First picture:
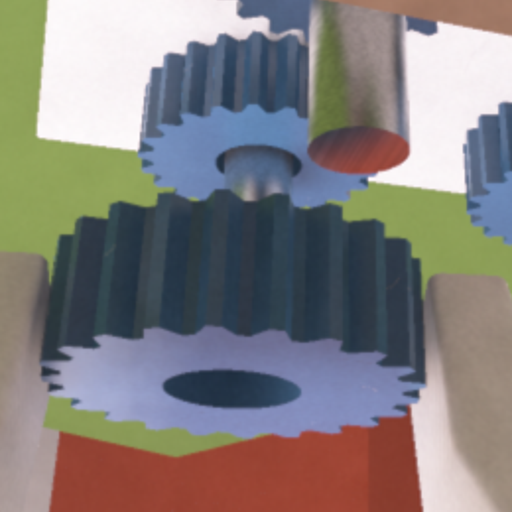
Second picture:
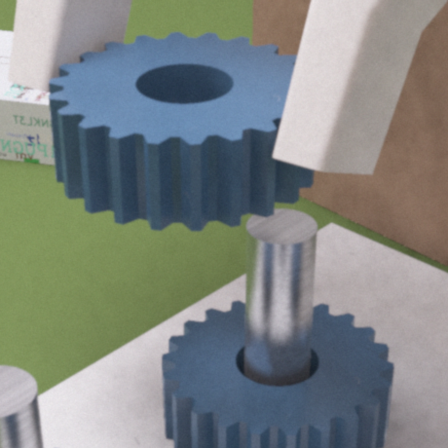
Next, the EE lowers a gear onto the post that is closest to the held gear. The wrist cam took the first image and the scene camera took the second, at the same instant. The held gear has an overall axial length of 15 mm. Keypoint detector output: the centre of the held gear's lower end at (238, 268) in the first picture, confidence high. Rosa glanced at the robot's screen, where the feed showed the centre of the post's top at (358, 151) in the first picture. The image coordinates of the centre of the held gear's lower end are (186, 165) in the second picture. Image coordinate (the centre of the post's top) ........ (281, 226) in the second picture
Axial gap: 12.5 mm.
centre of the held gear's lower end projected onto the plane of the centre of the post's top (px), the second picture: (187, 227)
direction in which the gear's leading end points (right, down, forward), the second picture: [0.00, 0.80, 0.60]
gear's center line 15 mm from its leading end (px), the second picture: (184, 85)
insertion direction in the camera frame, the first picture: [0.03, -0.84, 0.53]
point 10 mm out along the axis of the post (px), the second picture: (283, 177)
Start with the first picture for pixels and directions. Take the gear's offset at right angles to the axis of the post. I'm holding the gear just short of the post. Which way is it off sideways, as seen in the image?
Left.
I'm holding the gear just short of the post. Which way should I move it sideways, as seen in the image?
Right.
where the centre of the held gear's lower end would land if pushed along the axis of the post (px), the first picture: (243, 179)
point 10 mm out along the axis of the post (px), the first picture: (359, 224)
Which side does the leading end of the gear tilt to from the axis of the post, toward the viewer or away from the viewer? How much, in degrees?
0°
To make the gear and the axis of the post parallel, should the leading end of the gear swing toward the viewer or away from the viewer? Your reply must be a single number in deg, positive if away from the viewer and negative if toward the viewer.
0
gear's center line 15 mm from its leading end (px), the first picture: (232, 387)
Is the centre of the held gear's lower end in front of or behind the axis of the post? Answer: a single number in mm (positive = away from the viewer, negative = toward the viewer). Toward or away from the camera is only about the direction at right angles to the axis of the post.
8.8
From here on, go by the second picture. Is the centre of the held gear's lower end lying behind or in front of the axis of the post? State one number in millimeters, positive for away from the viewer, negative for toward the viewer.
-0.5
